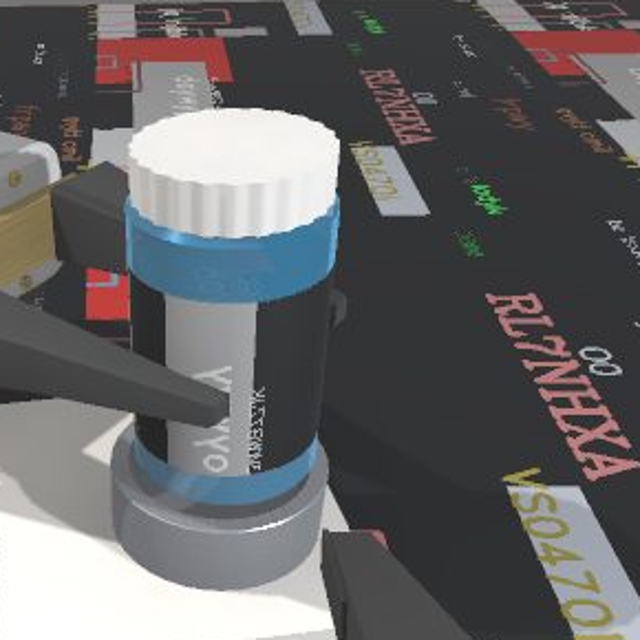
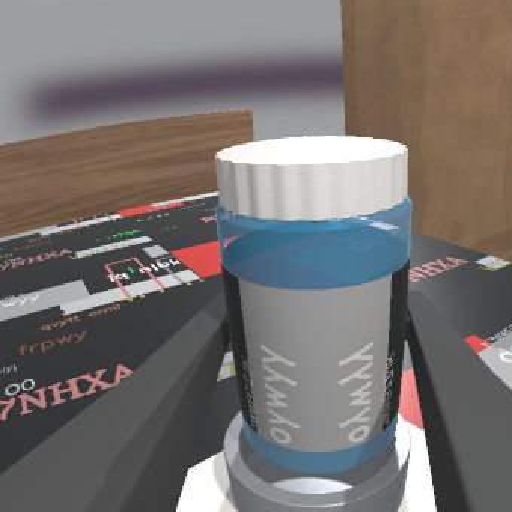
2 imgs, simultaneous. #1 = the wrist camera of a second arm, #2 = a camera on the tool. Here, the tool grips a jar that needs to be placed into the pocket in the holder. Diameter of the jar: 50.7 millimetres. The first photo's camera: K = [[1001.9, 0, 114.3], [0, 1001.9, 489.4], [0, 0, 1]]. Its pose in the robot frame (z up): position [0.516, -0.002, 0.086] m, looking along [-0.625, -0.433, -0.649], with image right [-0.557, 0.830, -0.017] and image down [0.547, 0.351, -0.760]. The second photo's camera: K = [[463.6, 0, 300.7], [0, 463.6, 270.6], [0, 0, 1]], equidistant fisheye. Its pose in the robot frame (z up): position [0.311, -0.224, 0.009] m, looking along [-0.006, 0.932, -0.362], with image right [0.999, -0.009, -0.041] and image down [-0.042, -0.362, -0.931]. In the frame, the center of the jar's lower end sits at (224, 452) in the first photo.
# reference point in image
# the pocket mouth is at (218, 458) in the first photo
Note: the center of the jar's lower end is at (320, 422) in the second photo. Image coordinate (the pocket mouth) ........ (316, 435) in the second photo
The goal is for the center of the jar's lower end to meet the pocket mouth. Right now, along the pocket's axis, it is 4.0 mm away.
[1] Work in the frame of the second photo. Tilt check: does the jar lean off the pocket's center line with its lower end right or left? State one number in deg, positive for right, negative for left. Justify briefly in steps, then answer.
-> Lower end at (320, 422)
50 mm back along its center line: (316, 286)
If it were straight, that would be at (316, 284)
The difference has a component of 0.6 px left
At about 3.57 px/mm, that's 0.6 / 3.57 = 0.2 mm
Its tail end leans asin(0.2 / 50) = 0° that way
So: 0
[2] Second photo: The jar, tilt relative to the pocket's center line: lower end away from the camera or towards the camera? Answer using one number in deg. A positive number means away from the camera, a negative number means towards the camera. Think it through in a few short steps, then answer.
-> If it were straight, the jar would be seen about 50° from end-on
It's seen about 48° from end-on
Its tail end leans 50 - 48 = 2° towards the camera, so its lower end points away from the camera
So: 2
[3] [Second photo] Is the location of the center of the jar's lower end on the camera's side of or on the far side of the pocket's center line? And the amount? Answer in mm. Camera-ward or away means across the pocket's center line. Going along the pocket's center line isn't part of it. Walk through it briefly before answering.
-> The second photo: lower end at (320, 422), pocket at (316, 435)
The first photo: lower end at (224, 452), pocket at (218, 458)
Let g be the gap along the axis, d the offset away from the second photo's camera, and s the offset to the right in the second photo
s ≈ 1.4 mm
In the second photo it looks 4.6 mm out along the axis: 0.75 g + 0.66 d = 4.6
In the first photo it looks 1.7 mm out along the axis: 0.78 g - 0.3 d - 0.55 s = 1.7
Solving: g = 4.1 mm, d = 2.3 mm
So: far side, 2.3 mm
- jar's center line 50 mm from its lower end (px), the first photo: (228, 295)
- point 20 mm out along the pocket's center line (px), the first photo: (222, 401)
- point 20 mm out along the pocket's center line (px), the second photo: (315, 388)
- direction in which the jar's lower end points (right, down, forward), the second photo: [0.04, 0.92, 0.40]
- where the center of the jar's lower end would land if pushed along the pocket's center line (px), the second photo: (320, 431)
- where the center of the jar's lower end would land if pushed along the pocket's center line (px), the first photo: (223, 463)
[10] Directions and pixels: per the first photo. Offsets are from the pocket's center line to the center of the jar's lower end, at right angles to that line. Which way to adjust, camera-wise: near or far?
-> Far.
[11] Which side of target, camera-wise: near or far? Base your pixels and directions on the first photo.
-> Near.
